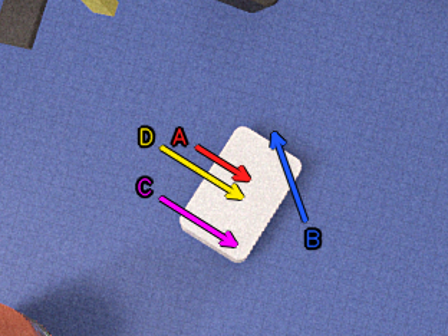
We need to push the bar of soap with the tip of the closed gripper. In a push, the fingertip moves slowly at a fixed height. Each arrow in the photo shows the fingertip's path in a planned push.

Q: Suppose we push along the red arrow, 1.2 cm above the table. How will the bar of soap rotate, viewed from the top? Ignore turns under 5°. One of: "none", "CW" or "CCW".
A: CW
